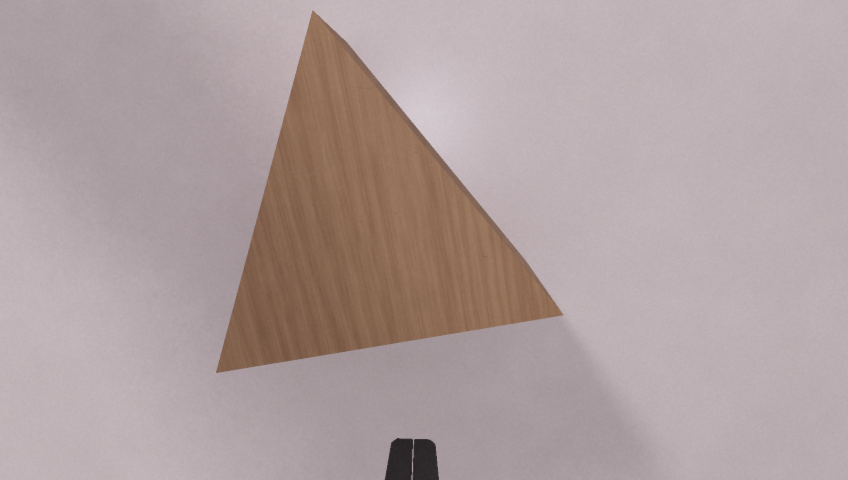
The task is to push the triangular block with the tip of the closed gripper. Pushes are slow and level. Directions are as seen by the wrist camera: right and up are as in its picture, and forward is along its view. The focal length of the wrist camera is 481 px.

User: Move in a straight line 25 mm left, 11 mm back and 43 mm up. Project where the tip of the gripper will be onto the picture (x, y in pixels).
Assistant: (298, 269)

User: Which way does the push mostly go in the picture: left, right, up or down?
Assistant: up

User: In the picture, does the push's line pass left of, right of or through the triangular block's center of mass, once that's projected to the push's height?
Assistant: Left of it

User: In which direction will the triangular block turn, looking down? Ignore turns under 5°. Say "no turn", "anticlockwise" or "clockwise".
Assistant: clockwise

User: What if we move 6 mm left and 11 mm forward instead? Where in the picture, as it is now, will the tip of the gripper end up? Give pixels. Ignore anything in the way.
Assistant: (392, 426)
